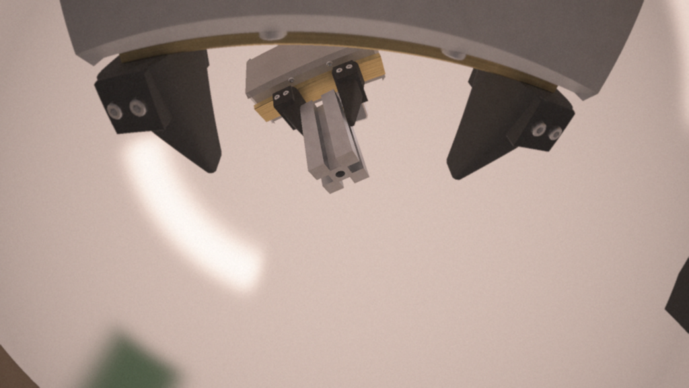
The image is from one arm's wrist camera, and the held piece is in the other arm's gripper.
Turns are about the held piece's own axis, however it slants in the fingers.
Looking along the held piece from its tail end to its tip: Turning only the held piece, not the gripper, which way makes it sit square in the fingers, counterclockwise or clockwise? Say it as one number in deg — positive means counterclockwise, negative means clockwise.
4.6
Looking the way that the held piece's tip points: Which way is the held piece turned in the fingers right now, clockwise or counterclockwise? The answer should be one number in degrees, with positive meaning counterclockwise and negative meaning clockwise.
-4.6
